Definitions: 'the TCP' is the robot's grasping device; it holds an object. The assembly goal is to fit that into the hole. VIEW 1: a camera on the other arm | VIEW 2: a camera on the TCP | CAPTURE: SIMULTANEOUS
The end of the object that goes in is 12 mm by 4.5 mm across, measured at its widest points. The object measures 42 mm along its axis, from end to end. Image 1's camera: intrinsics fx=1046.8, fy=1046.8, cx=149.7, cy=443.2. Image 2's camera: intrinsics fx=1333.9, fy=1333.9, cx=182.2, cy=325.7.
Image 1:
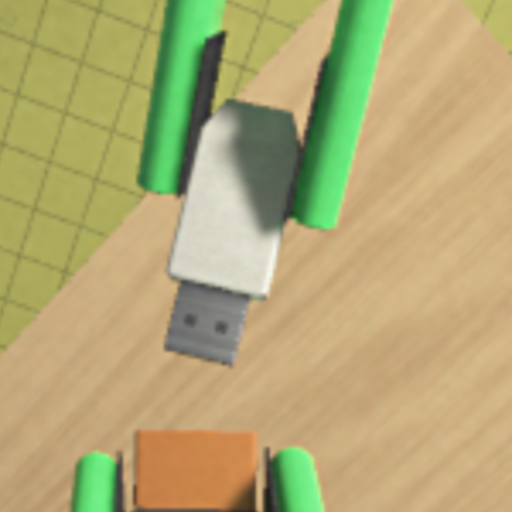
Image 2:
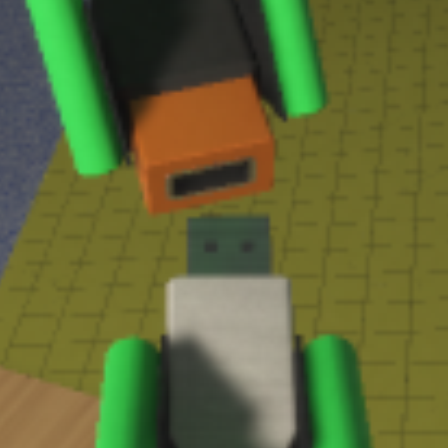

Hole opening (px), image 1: (197, 431)
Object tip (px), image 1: (198, 358)
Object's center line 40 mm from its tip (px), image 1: (256, 123)
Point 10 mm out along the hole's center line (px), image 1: (198, 373)
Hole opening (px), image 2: (211, 178)
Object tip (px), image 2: (228, 224)
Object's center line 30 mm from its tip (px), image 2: (231, 401)
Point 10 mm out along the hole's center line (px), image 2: (226, 229)
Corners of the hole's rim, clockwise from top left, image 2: (170, 177), (250, 160), (250, 180), (172, 197)
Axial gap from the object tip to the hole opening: 0.0122 m
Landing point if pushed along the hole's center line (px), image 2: (209, 161)
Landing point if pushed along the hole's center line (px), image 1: (197, 430)
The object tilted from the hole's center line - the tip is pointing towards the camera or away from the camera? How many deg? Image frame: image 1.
Away, 3 degrees
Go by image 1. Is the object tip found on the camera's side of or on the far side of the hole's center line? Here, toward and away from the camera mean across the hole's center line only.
Camera's side
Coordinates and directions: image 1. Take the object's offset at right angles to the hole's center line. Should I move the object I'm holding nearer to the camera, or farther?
I should move it farther.
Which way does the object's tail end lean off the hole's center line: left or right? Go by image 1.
Right
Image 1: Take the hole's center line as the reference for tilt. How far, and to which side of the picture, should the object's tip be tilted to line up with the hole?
13° to the right
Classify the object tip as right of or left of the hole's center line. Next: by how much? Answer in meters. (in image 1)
0.0000 m
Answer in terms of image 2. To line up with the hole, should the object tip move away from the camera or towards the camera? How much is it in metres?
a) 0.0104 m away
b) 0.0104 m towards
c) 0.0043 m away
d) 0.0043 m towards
c
